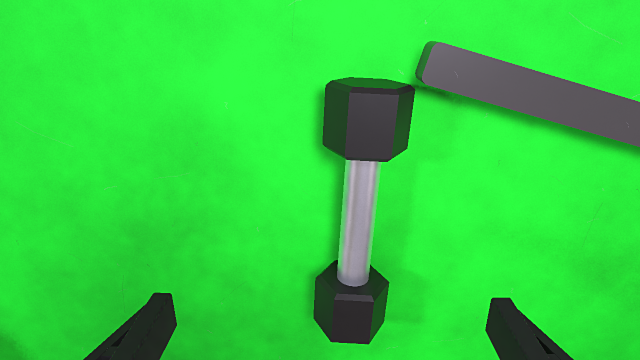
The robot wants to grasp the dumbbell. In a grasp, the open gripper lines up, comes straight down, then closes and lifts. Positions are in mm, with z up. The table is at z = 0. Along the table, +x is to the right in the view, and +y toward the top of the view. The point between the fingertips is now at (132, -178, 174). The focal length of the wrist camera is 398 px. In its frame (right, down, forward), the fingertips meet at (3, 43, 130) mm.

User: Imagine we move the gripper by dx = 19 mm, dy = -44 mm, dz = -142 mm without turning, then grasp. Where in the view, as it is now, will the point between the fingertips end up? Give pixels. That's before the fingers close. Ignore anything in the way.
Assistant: (356, 225)

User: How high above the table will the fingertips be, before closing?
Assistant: 32 mm

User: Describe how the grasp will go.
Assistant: It slips out of the fingers as they lift.
